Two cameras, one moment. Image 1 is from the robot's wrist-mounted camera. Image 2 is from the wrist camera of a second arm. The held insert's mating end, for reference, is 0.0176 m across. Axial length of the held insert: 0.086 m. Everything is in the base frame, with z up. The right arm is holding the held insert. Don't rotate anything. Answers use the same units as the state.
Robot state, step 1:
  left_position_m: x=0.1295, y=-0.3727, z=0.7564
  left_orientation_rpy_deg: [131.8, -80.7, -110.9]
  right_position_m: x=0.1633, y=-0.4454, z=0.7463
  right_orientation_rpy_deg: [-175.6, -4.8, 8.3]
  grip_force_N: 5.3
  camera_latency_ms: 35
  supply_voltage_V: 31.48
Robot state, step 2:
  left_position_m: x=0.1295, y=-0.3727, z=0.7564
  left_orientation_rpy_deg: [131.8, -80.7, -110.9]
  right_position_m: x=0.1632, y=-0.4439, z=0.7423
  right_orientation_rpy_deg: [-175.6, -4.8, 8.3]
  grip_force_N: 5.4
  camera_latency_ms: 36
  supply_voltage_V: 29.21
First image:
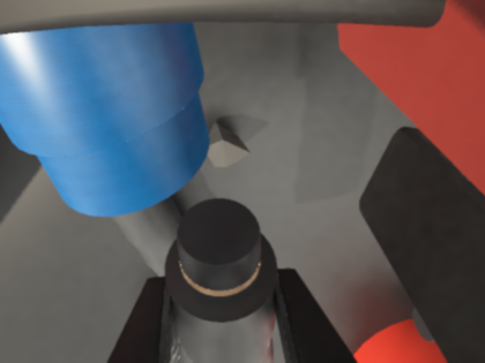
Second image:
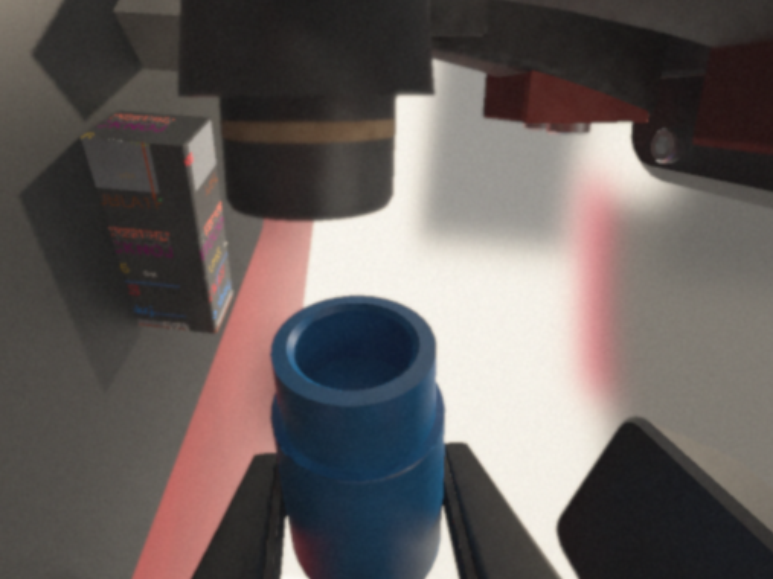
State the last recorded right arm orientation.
[-175.6, -4.8, 8.3]

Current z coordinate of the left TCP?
0.7564

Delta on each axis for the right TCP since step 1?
x=-0.0001, y=0.0015, z=-0.0040

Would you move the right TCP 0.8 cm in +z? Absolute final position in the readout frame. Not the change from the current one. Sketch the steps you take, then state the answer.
Now at x=0.1632, y=-0.4439, z=0.7423
Move by x=0.0000, y=0.0000, z=0.0080
x: 0.1632 + 0.0000 = 0.1632
y: -0.4439 + 0.0000 = -0.4439
z: 0.7423 + 0.0080 = 0.7503
=> x=0.1632, y=-0.4439, z=0.7503
